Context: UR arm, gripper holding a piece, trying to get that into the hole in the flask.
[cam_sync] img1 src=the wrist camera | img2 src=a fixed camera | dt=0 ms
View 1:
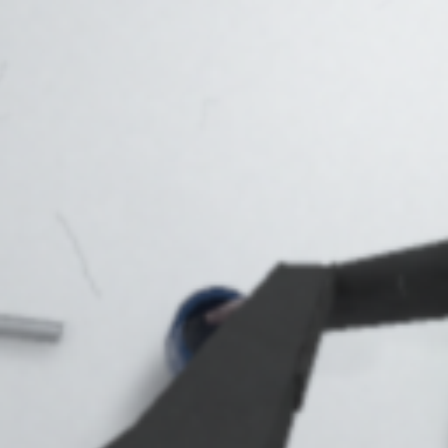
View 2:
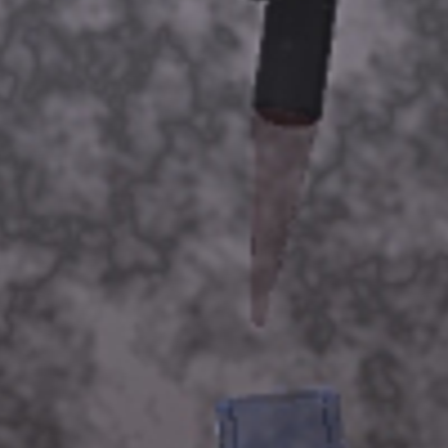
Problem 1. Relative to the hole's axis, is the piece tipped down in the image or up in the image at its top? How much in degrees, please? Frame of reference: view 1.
down, 1°
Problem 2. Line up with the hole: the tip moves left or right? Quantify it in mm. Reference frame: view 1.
right, 1.4 mm
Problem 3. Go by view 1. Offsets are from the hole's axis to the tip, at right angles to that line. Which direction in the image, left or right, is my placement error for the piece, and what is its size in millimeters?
Left, 1.4 mm
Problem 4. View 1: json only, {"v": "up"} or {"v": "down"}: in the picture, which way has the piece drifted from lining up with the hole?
{"v": "up"}
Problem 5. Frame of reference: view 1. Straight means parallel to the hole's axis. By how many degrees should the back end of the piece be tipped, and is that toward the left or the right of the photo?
23°, toward the left.
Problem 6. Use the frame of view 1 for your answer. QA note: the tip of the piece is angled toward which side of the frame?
Left
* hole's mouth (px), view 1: [217, 329]
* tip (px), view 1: [211, 318]
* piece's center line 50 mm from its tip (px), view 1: [384, 289]
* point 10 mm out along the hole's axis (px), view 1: [219, 323]
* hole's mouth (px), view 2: [277, 399]
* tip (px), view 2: [256, 327]
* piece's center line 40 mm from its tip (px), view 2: [297, 30]
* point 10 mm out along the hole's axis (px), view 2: [268, 322]
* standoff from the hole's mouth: 9.5 mm
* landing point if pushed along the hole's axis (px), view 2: [265, 400]
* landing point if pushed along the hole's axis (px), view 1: [209, 323]
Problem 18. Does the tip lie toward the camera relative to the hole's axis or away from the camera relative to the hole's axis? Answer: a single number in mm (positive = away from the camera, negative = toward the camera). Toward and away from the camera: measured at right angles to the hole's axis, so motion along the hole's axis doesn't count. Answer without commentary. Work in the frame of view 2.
-0.6
